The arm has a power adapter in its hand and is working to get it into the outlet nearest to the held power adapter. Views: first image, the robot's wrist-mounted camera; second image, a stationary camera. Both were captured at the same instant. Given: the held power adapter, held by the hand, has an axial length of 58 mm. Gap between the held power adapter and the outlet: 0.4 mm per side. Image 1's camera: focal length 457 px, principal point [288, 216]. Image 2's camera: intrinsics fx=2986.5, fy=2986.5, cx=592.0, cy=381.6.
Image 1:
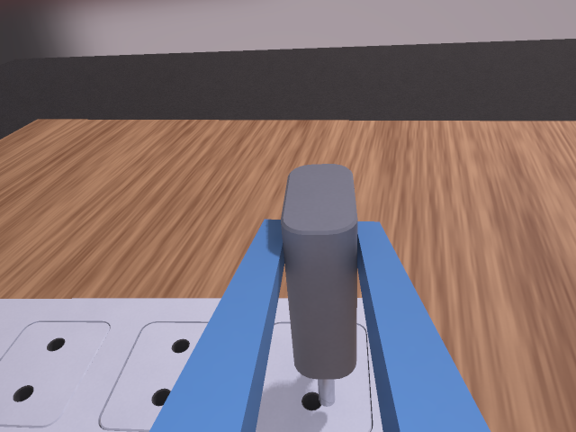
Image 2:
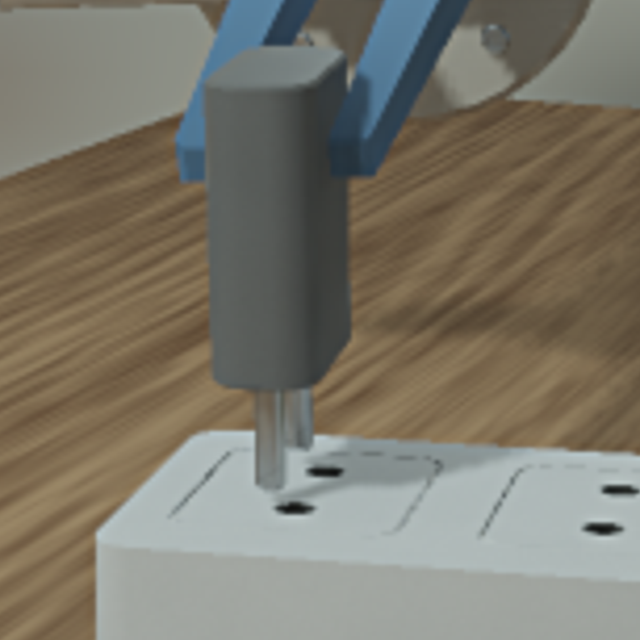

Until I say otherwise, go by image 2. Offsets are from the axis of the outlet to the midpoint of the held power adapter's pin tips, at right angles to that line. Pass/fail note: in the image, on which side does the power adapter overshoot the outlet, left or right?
Left
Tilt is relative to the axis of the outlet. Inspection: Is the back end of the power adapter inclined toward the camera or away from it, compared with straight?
The back end is inclined 2° toward the camera.
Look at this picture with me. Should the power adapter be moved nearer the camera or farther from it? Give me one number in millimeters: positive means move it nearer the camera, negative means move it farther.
+2.7 mm
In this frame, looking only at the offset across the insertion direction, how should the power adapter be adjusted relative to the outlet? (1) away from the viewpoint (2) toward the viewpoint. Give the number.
2
